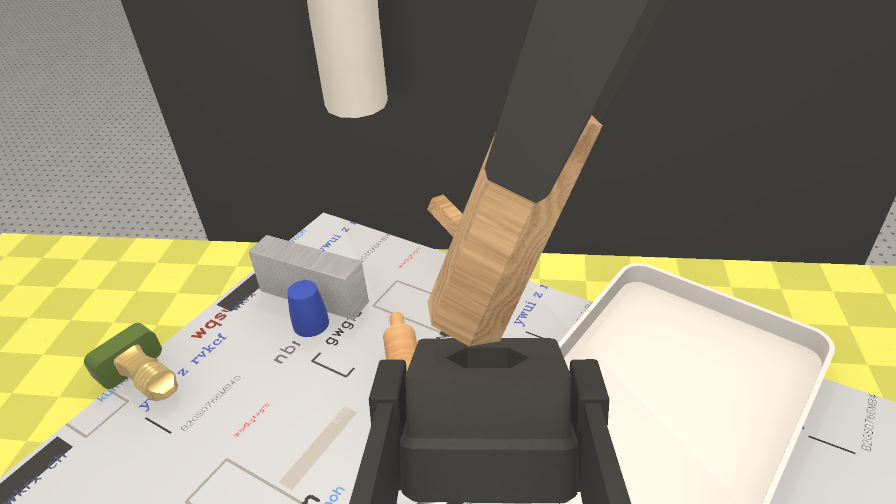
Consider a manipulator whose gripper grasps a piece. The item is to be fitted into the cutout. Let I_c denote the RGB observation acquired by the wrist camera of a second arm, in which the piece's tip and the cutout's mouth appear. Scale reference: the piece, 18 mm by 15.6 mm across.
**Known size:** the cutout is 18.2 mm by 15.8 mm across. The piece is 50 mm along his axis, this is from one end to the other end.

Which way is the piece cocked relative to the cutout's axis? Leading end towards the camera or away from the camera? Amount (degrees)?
18 degrees away
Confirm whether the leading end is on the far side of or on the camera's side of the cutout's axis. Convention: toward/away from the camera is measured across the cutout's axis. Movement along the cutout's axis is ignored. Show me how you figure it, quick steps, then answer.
Leading end at (463, 321), cutout at (487, 356)
Gap along the axis ≈ 7.4 mm
Pushed straight in, it lands at (463, 354)
Its miss has a component of 2.2 px away from the camera
Scale that way ≈ 1.34 px/mm
Offset = 2.2 / 1.34 = 1.6 mm
=> Far side
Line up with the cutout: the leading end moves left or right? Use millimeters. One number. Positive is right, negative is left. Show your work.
Leading end at (463, 321), cutout at (487, 356)
Gap along the axis ≈ 7.4 mm
Pushed straight in, it lands at (463, 354)
Its miss has a component of 23.6 px left
Scale that way ≈ 4.62 px/mm
Offset = 23.6 / 4.62 = 5.1 mm
=> 5.1
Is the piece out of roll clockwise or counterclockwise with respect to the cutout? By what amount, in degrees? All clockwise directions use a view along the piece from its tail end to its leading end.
17 degrees clockwise
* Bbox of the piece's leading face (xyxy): [427, 299, 498, 345]
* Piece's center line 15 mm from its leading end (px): (488, 263)
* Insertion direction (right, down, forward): [0.02, 0.99, 0.14]
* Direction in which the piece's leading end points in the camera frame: [-0.34, 0.84, 0.43]
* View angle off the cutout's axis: 73 degrees
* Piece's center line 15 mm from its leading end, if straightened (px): (462, 252)
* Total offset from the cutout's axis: 5.4 mm
